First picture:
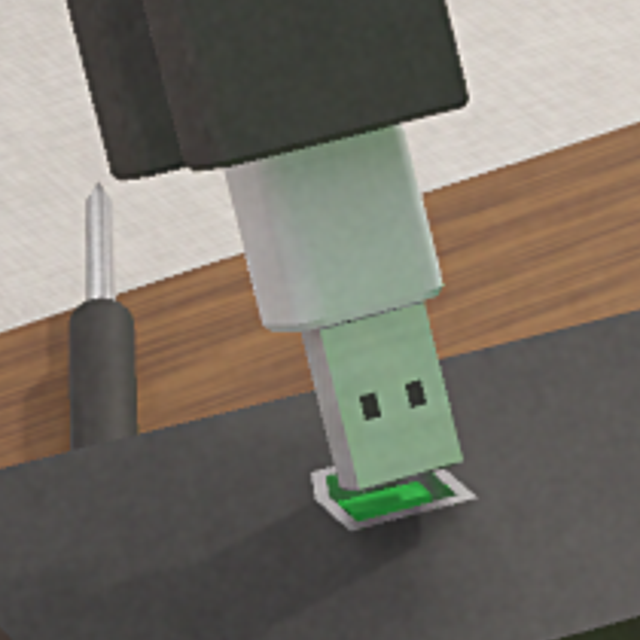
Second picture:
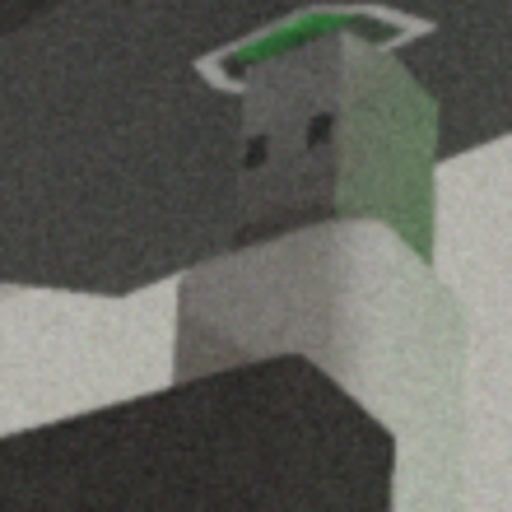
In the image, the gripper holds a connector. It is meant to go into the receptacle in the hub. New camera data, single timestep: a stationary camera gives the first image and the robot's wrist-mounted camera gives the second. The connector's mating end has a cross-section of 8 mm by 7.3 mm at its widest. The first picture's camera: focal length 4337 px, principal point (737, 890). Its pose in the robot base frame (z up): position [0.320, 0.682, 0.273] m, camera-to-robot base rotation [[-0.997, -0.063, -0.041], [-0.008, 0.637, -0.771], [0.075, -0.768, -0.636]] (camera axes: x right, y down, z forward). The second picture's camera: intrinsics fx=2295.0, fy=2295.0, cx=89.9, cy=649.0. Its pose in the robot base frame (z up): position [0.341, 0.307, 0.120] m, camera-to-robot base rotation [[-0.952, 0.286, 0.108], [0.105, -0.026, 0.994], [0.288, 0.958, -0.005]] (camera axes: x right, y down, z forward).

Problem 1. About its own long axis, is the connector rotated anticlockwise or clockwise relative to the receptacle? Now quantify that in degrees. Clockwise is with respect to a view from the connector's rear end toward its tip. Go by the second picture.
4° clockwise

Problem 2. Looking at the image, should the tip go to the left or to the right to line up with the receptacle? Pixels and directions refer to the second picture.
Left

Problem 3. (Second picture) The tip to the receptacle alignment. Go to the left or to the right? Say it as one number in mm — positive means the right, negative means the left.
-0.9

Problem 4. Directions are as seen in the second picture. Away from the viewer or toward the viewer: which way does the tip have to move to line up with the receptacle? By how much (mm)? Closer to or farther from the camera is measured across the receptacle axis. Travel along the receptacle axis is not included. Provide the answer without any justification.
1.5 mm toward

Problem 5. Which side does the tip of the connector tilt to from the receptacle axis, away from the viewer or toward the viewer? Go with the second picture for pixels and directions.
Away

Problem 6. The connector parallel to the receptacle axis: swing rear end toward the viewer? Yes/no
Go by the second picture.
No

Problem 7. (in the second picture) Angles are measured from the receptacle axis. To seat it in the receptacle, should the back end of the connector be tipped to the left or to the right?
right

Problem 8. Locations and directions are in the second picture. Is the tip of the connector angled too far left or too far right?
Too far right
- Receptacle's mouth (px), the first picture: (384, 487)
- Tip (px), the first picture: (395, 476)
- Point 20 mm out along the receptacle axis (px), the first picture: (373, 233)
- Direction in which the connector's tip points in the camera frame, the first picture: [0.22, 0.95, 0.22]
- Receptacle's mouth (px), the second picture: (303, 49)
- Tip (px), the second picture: (331, 85)
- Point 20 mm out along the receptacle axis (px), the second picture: (393, 437)
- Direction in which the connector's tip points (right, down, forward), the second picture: [0.08, -0.91, 0.40]
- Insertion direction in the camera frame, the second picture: [-0.21, -0.97, 0.11]
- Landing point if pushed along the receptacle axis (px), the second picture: (323, 54)
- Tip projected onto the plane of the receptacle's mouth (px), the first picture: (396, 497)

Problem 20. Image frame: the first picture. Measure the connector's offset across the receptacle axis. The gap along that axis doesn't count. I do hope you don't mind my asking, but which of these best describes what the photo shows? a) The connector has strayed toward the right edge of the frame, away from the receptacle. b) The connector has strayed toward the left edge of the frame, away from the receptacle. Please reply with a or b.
a

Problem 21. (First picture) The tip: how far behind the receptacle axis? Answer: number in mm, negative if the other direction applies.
-1.5

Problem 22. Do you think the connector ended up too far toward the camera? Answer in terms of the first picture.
Yes
